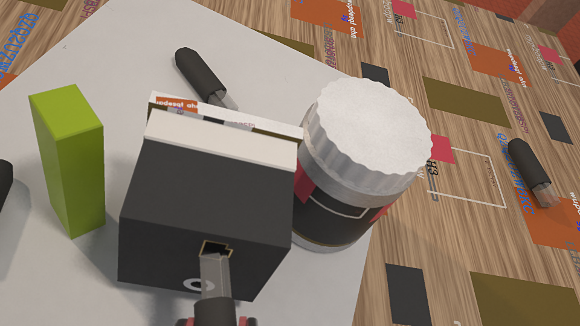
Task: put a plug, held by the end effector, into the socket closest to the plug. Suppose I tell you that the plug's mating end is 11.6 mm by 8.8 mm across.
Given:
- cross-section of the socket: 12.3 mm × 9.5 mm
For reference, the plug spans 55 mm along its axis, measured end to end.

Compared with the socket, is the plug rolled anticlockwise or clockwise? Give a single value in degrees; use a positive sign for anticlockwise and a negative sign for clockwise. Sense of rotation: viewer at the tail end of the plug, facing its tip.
+18
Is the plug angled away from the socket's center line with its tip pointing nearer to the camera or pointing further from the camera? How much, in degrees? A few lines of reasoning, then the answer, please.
Tip at [211, 258]
20 mm back along its center line: [215, 318]
If it were straight, that would be at [202, 316]
The difference has a component of 2.1 px further from the camera
At about 1.02 px/mm, that's 2.1 / 1.02 = 2.1 mm
Its tail end leans asin(2.1 / 20) = 6° that way, so its tip points nearer to the camera
Answer: nearer, 6°
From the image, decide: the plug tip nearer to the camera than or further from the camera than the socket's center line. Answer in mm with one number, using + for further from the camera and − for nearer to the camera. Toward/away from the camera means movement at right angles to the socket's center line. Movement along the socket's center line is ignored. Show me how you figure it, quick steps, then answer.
Tip at [211, 258], socket at [213, 250]
Gap along the axis ≈ 3.1 mm
Pushed straight in, it lands at [213, 250]
Its miss has a component of 0.3 px further from the camera
Scale that way ≈ 1.26 px/mm
Offset = 0.3 / 1.26 = 0.2 mm
Answer: +0.2
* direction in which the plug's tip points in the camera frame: [-0.15, -0.86, 0.49]
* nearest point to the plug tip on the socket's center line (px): [211, 258]
